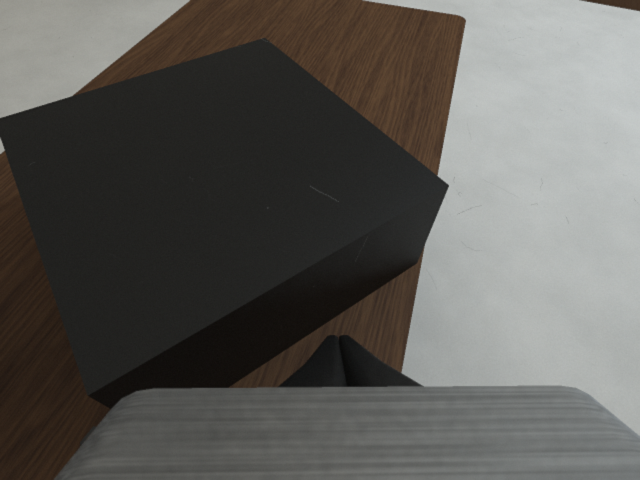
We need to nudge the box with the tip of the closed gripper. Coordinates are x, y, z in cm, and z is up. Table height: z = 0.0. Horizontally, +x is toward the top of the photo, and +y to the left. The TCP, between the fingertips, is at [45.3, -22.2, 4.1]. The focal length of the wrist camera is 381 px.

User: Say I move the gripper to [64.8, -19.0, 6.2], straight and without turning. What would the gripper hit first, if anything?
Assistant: The box

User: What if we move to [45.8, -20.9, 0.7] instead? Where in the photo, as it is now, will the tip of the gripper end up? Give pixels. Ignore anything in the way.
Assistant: [304, 368]

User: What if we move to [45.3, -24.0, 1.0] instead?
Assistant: [376, 377]
